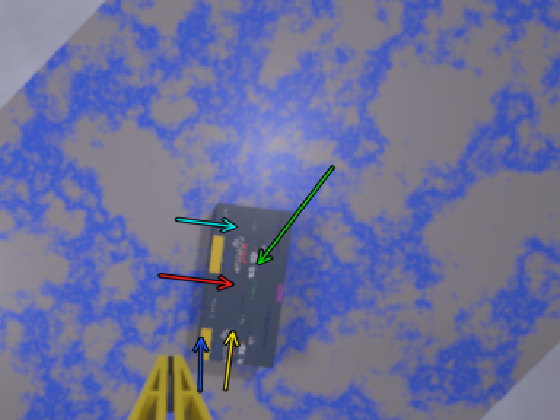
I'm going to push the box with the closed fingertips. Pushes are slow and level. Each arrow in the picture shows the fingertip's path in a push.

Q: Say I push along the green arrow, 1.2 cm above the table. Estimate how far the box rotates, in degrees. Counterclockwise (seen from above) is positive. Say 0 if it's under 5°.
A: 15
